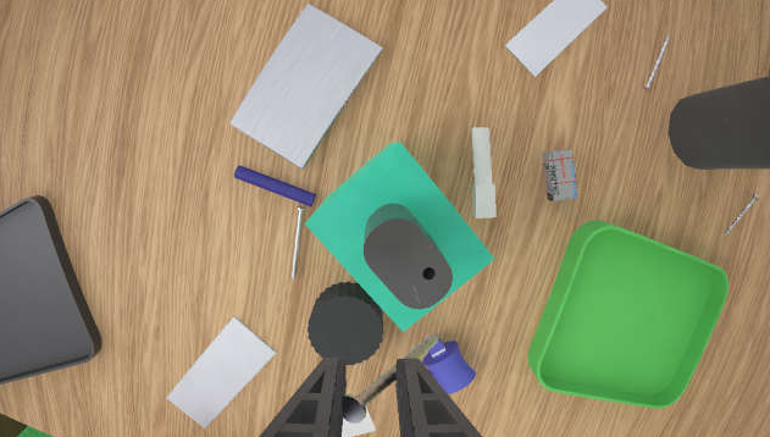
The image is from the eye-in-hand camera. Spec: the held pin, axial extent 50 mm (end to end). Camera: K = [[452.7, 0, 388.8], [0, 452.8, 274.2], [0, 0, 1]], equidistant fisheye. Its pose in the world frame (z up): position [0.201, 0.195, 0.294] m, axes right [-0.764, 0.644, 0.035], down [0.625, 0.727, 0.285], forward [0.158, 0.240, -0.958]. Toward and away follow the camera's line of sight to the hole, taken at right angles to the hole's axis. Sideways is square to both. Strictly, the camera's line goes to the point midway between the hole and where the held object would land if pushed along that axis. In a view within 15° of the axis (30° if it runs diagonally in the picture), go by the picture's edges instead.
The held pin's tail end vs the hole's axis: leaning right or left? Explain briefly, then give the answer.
Tip at x=439, y=334
50 mm back along its center line: x=351, y=409
If it were straight, that would be at x=471, y=431
The difference has a component of 105.8 px left
At about 4.75 px/mm, that's 105.8 / 4.75 = 22.3 mm
Its tail end leans asin(22.3 / 50) = 26° that way, so its tip points right
Answer: Left

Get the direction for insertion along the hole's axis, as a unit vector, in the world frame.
[0.00, 0.00, -1.00]

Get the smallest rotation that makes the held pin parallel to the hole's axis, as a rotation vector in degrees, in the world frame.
[-21, -21, 0]

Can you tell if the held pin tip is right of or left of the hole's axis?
Left

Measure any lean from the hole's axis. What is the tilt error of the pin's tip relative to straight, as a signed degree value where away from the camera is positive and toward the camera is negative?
+14°

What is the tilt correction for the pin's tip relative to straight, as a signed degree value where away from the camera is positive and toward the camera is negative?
-14°

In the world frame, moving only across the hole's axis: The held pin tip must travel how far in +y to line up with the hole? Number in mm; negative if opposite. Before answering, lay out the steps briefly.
Move right ≈ 3.8 mm, along [-0.95, 0.33, 0.00]
Move away from the camera ≈ -9.9 mm, along [0.33, 0.95, 0.00]
y: 3.8 × 0.33 + -9.9 × 0.95 = -8.2 mm
Answer: -8.2

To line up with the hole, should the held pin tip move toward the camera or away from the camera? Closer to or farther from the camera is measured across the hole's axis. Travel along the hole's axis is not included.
Toward

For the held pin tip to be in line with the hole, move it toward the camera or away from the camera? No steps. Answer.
Toward

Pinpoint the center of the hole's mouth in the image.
x=428, y=273

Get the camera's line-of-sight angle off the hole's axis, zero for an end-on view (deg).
18°

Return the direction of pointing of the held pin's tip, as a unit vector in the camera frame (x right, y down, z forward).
[0.46, -0.21, 0.86]

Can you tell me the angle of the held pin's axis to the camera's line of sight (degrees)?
29°

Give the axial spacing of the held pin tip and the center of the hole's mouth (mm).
28.9 mm

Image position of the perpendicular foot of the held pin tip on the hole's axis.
x=440, y=301

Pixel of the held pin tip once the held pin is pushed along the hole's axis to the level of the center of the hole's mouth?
x=428, y=301
